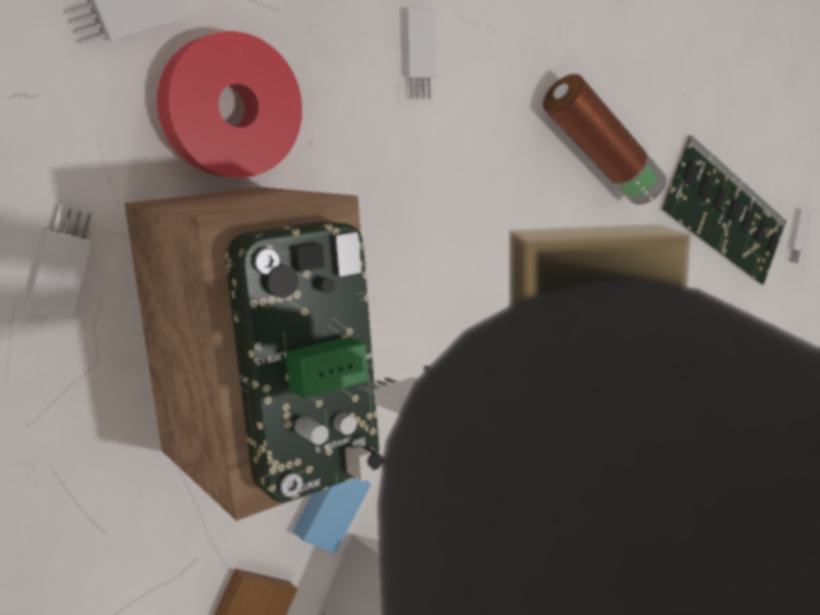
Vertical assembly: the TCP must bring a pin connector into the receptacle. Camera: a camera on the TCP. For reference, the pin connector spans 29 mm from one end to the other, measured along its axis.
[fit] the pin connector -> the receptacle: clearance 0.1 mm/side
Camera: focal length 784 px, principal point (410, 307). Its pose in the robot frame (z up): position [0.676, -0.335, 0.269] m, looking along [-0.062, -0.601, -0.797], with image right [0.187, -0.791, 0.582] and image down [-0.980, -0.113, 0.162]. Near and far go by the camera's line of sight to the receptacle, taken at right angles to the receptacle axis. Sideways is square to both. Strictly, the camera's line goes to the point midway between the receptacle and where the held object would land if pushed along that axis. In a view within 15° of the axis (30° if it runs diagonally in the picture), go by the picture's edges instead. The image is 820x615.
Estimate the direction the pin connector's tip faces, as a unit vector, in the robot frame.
[-0.01, 0.11, -0.99]

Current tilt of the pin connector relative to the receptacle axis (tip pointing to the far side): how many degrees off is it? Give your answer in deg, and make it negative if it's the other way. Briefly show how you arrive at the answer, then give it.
Tip at (373, 382)
10 mm back along its center line: (402, 393)
If it were straight, that would be at (398, 393)
The difference has a component of 3.6 px to the far side
At about 3.59 px/mm, that's 3.6 / 3.59 = 1.0 mm
Its rear end leans asin(1.0 / 10) = 6° that way, so its tip points to the near side
Answer: -6

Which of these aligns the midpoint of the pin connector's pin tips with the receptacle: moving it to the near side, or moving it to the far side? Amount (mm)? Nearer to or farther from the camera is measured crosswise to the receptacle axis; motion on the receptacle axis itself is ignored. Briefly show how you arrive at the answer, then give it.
Tip at (373, 382), receptacle at (336, 370)
Gap along the axis ≈ 7.2 mm
Pushed straight in, it lands at (356, 375)
Its miss has a component of 20.1 px to the far side
Scale that way ≈ 3.55 px/mm
Offset = 20.1 / 3.55 = 5.7 mm
Answer: 5.7 mm to the near side

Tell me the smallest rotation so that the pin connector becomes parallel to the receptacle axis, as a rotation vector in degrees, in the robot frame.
[-6, -1, 0]

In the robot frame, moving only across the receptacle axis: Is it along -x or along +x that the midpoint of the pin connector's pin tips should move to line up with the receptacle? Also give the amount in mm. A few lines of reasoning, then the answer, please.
Move toward the bottom of the picture ≈ 0.8 mm, along [-0.96, 0.28, 0.00]
Move to the far side ≈ -5.7 mm, along [-0.28, -0.96, 0.00]
x: 0.8 × -0.96 + -5.7 × -0.28 = 0.8 mm
Answer: 0.8 mm +x

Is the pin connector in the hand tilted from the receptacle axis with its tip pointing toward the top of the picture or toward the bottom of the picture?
down
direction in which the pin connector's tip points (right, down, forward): [-0.67, -0.16, 0.73]
